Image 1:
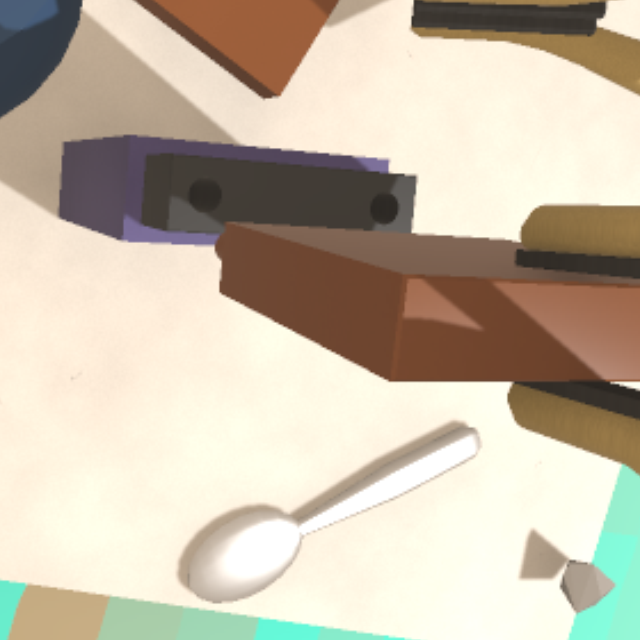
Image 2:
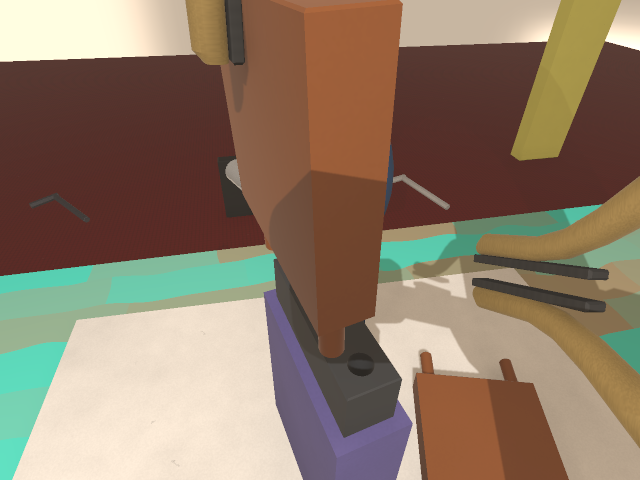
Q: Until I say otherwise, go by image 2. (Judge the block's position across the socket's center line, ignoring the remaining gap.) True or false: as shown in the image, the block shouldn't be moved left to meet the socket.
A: True
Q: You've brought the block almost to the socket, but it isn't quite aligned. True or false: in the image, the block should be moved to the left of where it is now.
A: False
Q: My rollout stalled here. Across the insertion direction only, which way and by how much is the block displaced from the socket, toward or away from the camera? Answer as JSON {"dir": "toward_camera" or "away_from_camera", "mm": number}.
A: {"dir": "toward_camera", "mm": 4.3}
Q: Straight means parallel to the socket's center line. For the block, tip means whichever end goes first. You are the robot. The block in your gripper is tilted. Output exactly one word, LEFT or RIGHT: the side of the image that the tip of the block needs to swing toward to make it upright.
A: LEFT
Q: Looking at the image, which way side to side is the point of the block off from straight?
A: Right
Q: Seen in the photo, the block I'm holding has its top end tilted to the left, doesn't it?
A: Yes
